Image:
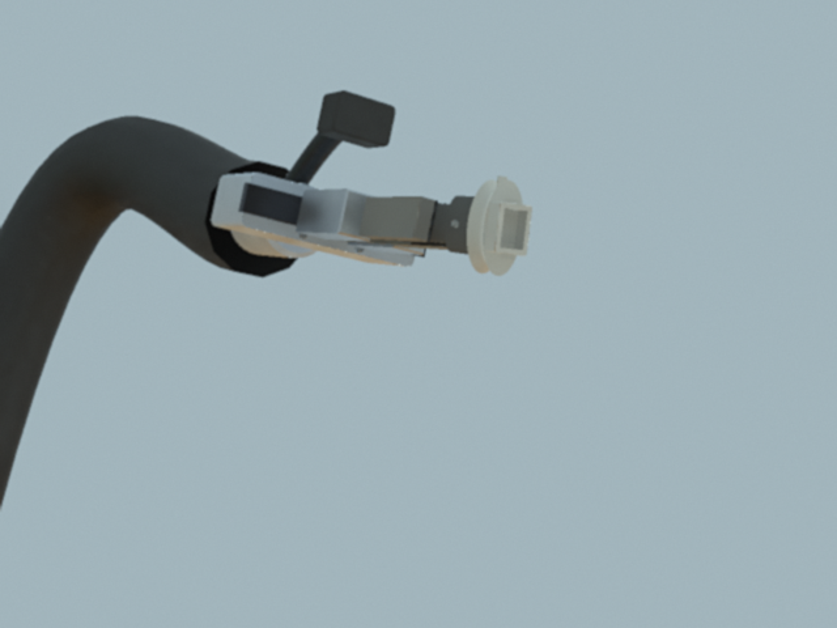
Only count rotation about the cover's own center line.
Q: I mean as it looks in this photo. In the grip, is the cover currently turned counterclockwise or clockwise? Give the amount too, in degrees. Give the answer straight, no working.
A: Counterclockwise, 7°
